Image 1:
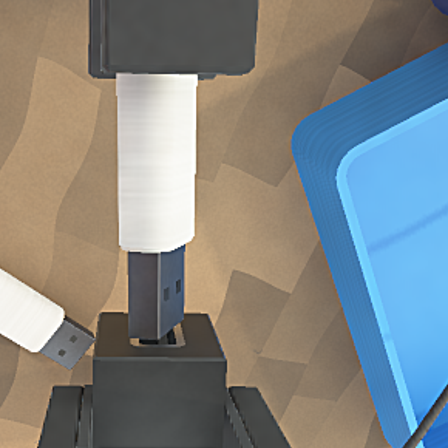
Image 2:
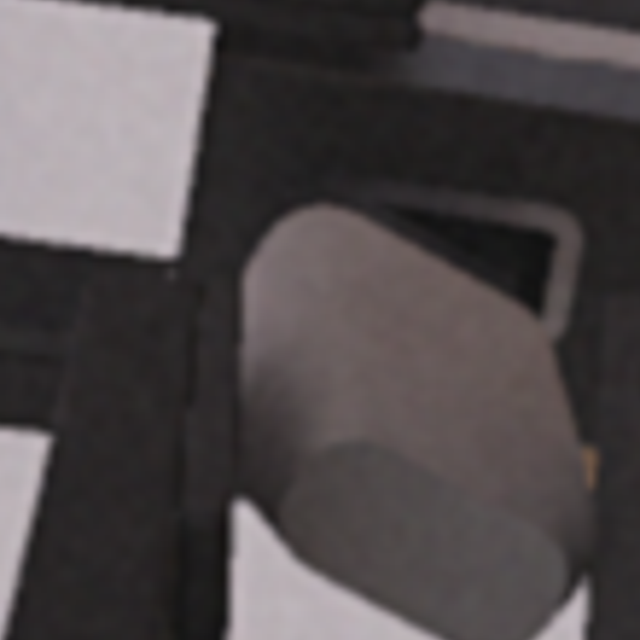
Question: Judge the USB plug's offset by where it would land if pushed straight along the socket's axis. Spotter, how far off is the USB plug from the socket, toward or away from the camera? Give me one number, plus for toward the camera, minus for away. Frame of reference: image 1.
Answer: +2 mm
